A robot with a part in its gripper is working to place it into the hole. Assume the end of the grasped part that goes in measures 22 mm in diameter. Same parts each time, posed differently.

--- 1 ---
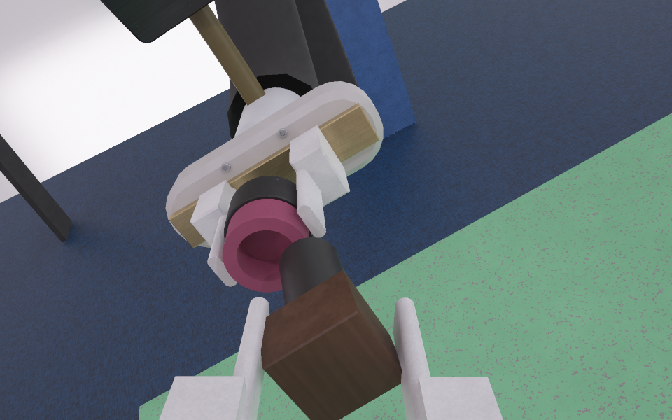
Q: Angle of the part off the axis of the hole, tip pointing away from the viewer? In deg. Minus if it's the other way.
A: 2
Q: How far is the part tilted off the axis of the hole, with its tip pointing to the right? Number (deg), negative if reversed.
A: -6
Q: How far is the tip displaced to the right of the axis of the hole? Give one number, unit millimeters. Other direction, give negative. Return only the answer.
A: 15.8
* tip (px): [309, 264]

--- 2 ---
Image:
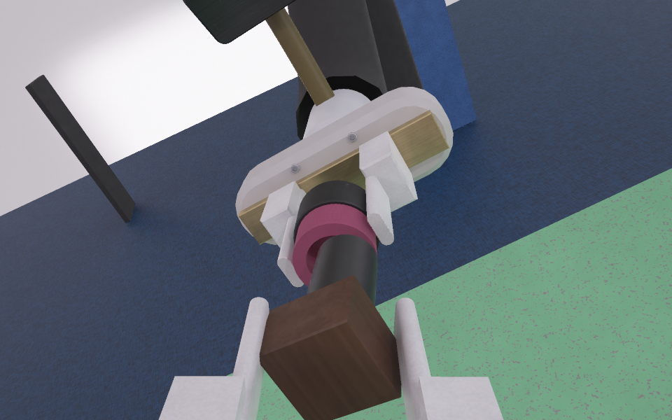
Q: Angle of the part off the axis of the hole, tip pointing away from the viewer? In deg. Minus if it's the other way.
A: 0
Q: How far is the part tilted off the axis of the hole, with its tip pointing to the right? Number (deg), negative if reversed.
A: 4
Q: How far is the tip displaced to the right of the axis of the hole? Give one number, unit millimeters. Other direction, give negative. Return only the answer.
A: 4.6
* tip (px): [347, 261]
